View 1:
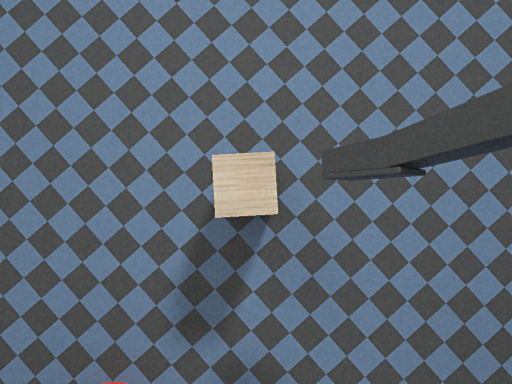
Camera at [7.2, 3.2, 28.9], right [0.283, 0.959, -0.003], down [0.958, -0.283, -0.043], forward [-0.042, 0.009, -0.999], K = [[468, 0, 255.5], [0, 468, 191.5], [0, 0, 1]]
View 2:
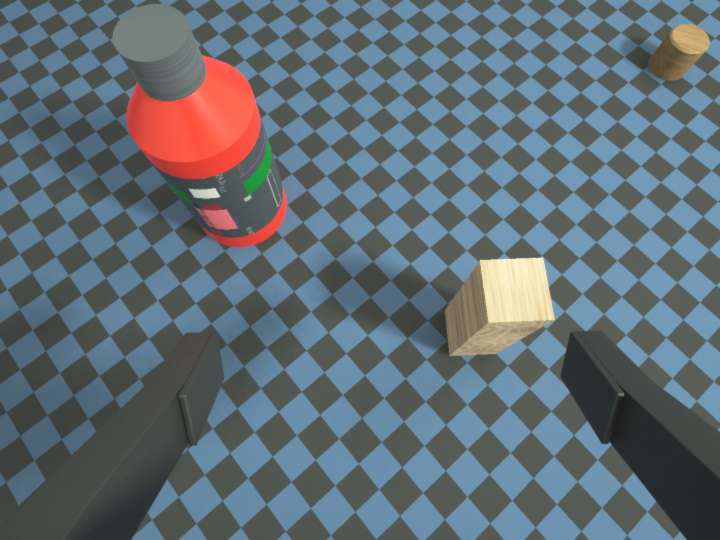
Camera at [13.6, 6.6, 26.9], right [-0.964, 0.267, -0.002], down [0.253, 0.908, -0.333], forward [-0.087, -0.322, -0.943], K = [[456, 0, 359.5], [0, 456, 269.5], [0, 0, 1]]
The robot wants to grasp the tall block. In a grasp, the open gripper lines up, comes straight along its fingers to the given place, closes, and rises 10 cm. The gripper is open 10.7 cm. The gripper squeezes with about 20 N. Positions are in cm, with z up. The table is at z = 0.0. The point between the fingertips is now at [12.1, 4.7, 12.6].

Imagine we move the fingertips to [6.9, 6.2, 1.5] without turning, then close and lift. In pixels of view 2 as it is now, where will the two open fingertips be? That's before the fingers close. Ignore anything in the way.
[379, 388] and [577, 387]

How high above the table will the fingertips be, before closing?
1.5 cm

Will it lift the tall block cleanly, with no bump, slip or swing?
No.

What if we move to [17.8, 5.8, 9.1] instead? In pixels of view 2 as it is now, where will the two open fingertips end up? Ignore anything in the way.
[97, 440] and [389, 439]

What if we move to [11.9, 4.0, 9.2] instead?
[247, 350] and [524, 349]

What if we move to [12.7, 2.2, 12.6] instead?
[189, 284] and [515, 283]
